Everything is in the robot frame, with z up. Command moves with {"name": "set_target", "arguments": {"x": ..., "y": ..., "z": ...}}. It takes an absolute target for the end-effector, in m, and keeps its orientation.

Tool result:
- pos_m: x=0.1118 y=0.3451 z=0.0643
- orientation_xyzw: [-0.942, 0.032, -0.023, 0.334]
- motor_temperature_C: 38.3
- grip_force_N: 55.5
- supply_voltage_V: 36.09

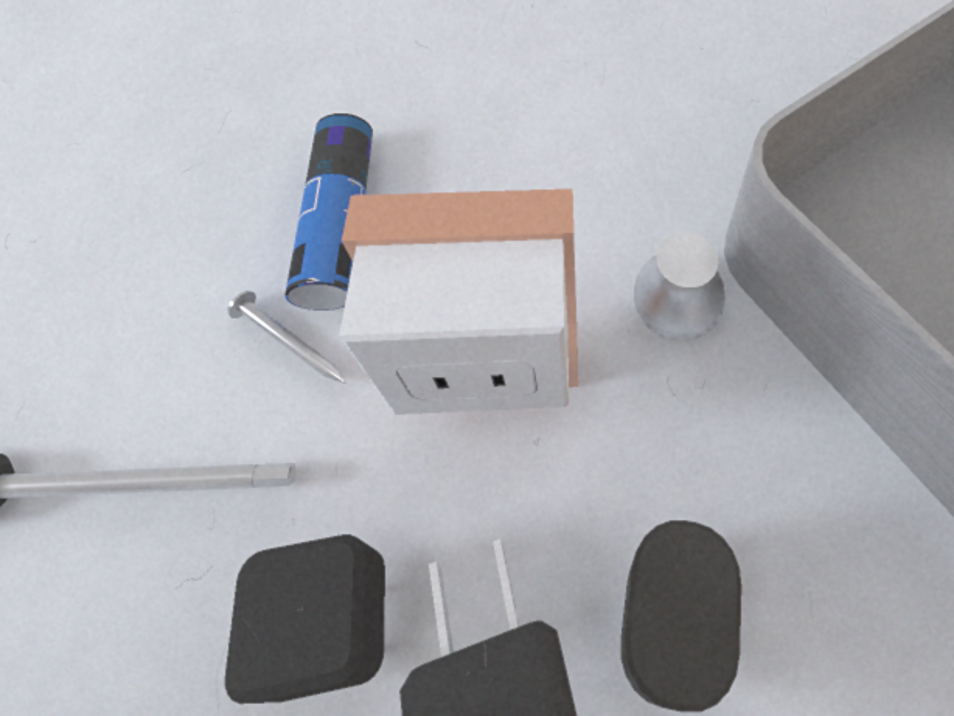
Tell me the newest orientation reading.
[-0.942, 0.032, -0.023, 0.334]

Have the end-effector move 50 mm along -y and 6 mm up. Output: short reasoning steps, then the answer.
Now at x=0.1118 y=0.3451 z=0.0643
Move by x=0.0000 y=-0.0500 z=0.0060
x: 0.1118 + 0.0000 = 0.1118
y: 0.3451 - 0.0500 = 0.2951
z: 0.0643 + 0.0060 = 0.0703
=> {"name": "set_target", "arguments": {"x": 0.1118, "y": 0.2951, "z": 0.0703}}
